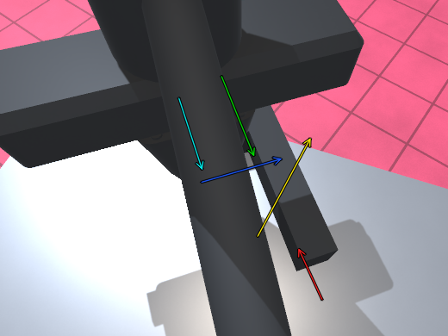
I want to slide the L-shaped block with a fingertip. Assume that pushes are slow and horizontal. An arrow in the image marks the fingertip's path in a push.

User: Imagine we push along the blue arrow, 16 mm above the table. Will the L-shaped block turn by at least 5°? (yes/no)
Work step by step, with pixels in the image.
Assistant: The push goes from (201, 182) to (280, 159).
In the image, it goes mostly right.
The center of mass is at (260, 167).
The push's line passes through the center of mass.
Pushing right, through the center of mass, slides it with almost no turn.
Answer: no
